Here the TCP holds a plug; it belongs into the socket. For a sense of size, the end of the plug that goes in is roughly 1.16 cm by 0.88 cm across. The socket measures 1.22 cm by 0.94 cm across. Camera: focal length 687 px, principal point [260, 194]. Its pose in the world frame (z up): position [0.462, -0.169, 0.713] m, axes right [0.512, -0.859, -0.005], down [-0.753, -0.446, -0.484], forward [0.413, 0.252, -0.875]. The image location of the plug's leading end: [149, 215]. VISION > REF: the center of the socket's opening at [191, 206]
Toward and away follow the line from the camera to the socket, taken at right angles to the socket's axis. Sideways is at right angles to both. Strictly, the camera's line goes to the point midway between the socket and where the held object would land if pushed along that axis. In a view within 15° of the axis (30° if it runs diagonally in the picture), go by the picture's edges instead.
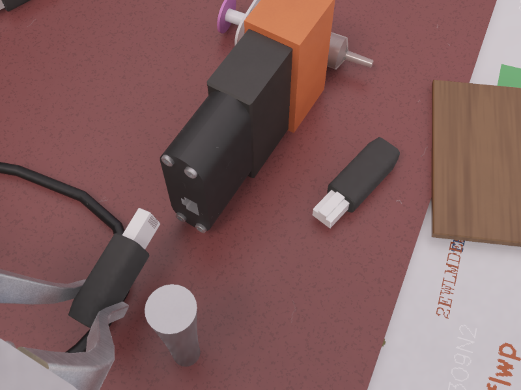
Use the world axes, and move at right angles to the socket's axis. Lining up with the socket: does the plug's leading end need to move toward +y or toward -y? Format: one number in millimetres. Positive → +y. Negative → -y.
-10
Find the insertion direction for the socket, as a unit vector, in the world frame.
[1.00, 0.00, 0.00]
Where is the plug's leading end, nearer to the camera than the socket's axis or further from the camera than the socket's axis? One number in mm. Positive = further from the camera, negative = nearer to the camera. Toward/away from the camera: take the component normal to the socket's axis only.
-6
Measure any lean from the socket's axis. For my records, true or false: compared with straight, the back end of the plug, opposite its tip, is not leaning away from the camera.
False
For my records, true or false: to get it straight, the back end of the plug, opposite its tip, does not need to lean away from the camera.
True
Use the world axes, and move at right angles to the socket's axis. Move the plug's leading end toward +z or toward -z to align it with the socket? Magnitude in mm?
-z, 10 mm
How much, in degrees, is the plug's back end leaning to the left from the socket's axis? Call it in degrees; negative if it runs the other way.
-6
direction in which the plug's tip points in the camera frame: [0.46, -0.83, 0.31]
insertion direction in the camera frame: [0.51, -0.75, 0.41]
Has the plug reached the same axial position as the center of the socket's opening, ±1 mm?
no
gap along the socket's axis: 18 mm
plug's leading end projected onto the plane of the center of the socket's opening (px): [171, 186]
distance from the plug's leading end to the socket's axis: 14 mm
